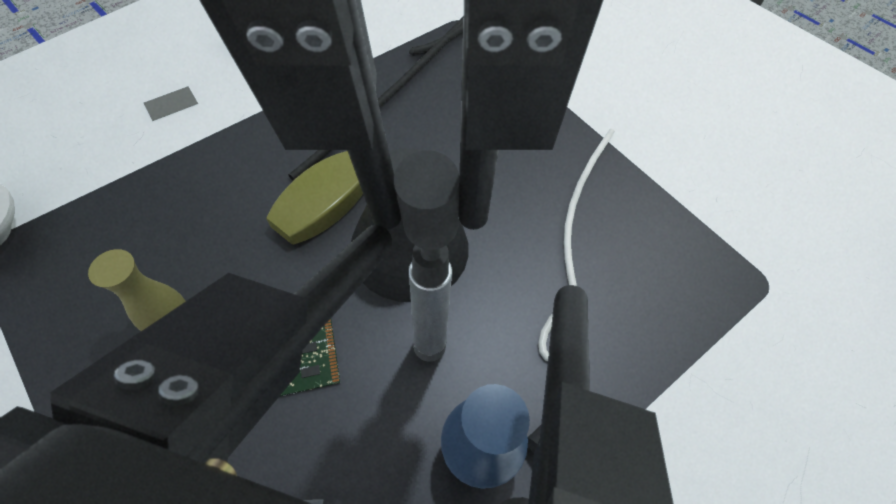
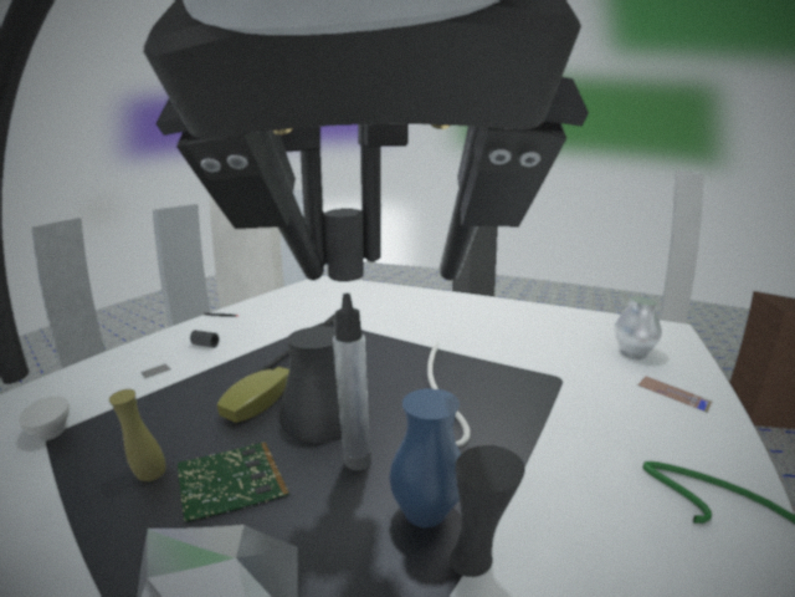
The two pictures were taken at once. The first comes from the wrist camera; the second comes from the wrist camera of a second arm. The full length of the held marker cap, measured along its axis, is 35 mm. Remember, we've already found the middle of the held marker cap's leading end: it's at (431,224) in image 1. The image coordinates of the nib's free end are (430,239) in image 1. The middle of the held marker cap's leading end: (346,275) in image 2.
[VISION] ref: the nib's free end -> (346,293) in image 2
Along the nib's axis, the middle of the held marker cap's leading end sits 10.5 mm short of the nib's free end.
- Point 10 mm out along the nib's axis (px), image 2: (345,276)
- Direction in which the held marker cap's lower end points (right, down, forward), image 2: [-0.01, 0.89, 0.45]
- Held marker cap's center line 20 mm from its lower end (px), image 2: (344,240)
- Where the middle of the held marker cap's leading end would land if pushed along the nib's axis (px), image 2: (346,293)
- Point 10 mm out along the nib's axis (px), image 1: (430,225)

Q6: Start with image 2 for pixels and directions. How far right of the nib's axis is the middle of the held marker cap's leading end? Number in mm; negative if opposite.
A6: 0

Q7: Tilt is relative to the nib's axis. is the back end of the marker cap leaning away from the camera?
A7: no

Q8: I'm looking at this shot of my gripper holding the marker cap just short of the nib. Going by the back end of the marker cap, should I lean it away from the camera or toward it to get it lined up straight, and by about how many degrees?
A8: Away from the camera, 10°
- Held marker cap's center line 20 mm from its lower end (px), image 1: (428,200)

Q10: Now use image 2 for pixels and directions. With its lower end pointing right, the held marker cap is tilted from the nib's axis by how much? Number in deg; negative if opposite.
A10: 1

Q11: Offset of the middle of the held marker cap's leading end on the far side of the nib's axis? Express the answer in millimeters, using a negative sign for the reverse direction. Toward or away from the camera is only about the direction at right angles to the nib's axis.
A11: 0
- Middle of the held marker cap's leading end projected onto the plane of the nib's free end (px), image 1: (431,239)
